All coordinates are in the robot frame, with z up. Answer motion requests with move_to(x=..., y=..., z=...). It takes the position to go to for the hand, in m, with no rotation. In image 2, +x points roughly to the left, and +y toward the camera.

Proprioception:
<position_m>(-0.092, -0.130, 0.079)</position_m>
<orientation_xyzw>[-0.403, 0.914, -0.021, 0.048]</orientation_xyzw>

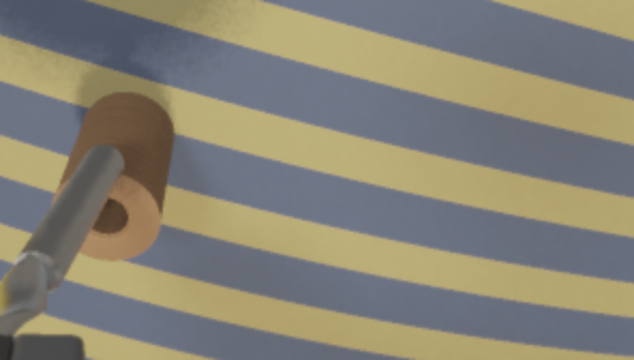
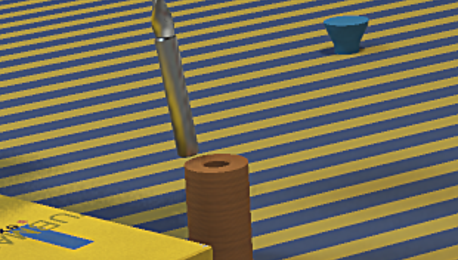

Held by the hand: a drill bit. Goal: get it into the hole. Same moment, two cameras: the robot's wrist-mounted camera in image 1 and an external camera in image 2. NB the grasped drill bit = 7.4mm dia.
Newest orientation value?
[-0.403, 0.914, -0.021, 0.048]

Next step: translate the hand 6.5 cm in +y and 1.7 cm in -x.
move_to(x=-0.109, y=-0.065, z=0.079)
